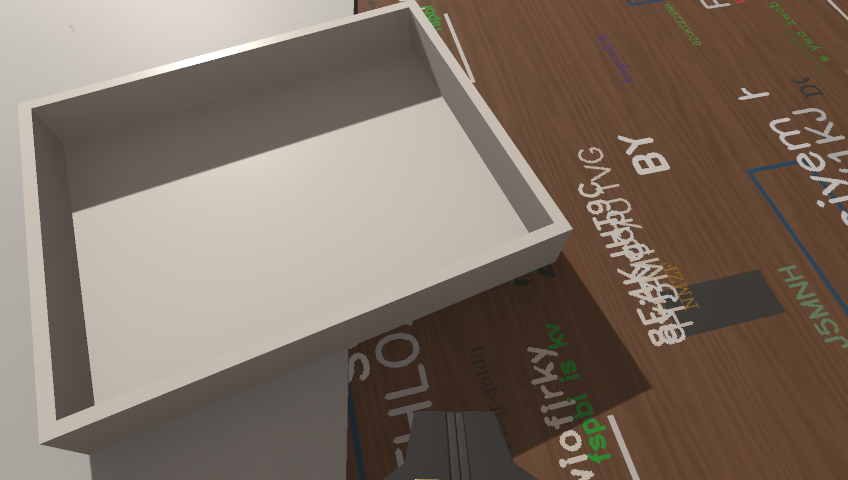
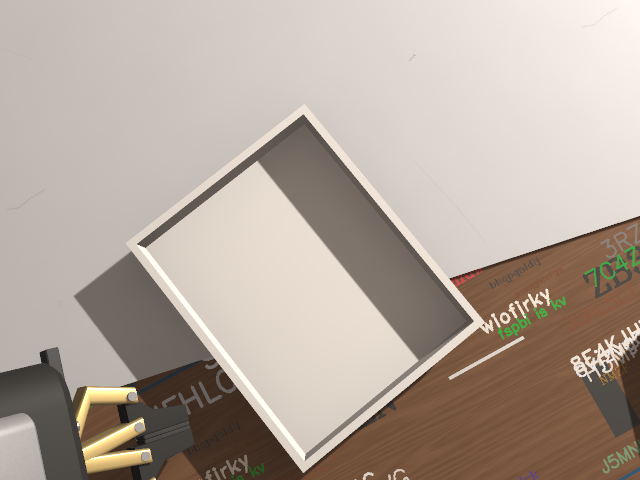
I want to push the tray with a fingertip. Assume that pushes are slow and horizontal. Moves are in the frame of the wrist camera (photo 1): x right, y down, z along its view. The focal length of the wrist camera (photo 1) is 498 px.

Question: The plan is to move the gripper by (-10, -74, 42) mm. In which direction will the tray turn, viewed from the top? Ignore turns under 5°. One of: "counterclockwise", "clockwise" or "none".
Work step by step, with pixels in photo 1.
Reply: The push goes from (454, 427) to (417, 170).
In photo 1, it goes mostly up.
The center of mass is at (287, 190). Projected to the push's height, it's at (285, 184).
The push's line passes right of the center of mass.
Pushing up, right of the center of mass, turns it counterclockwise.
Answer: counterclockwise

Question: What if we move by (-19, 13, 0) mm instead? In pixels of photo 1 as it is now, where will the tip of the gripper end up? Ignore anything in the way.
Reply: (383, 478)

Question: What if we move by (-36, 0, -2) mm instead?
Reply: (317, 430)
